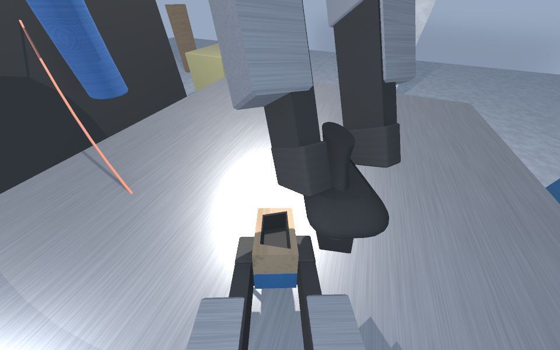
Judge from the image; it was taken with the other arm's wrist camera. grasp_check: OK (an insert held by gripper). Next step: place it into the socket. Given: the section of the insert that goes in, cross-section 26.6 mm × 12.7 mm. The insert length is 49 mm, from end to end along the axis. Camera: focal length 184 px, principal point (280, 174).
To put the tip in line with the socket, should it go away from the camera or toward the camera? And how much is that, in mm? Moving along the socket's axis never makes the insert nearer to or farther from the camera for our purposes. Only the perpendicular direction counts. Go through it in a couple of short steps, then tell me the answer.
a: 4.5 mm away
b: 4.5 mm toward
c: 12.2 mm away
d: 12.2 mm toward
Tip at (328, 231), socket at (275, 227)
Gap along the axis ≈ 5.4 mm
Pushed straight in, it lands at (327, 239)
Its miss has a component of 6.2 px toward the camera
Scale that way ≈ 1.37 px/mm
Offset = 6.2 / 1.37 = 4.5 mm
So: a
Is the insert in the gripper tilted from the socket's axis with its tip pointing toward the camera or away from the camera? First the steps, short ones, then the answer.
If it were straight, the insert would be seen about 49° from end-on
It's seen about 43° from end-on
Its back end leans 49 - 43 = 6° toward the camera, so its tip points away from the camera
So: Away
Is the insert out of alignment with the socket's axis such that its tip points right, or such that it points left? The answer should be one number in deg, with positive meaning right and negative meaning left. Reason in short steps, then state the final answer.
Tip at (328, 231)
30 mm back along its center line: (332, 178)
If it were straight, that would be at (337, 175)
The difference has a component of 5.1 px left
At about 2.52 px/mm, that's 5.1 / 2.52 = 2.0 mm
Its back end leans asin(2.0 / 30) = 4° that way, so its tip points right
So: 4
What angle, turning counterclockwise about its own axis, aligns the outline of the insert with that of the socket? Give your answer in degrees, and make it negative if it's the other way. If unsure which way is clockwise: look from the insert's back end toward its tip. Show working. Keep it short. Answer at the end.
Across its tip, its midline runs from (316, 231) to (341, 230)
Matched to the socket, that would run from (316, 232) to (340, 230)
So it's rolled about 2° clockwise
So: 2
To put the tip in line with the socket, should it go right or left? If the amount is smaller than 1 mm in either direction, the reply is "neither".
Left
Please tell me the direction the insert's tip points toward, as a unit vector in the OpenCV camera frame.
[0.08, 0.86, 0.50]
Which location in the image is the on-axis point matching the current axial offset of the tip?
(275, 219)
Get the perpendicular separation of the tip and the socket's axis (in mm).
27.5 mm
